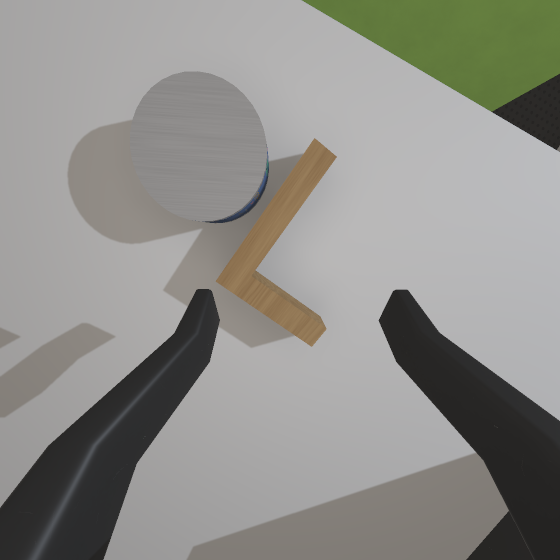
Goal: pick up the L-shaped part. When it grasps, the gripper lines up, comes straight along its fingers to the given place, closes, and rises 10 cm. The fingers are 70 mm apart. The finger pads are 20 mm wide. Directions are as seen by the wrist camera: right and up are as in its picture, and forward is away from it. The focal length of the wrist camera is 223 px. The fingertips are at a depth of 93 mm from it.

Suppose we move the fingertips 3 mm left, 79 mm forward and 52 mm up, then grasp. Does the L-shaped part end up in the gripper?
No

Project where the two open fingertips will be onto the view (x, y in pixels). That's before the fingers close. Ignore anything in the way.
(241, 227) and (332, 227)

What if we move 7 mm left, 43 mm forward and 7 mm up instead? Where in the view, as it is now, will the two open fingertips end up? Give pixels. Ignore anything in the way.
(225, 287) and (340, 287)

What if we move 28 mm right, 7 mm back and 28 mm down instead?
(283, 382) and (466, 382)

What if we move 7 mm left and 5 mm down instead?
(198, 319) and (367, 319)

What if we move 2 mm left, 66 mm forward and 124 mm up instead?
(239, 121) and (337, 122)

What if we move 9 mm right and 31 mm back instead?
(217, 320) and (468, 320)

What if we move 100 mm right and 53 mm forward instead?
(392, 296) and (498, 297)

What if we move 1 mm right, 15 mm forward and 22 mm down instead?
(227, 349) and (373, 349)
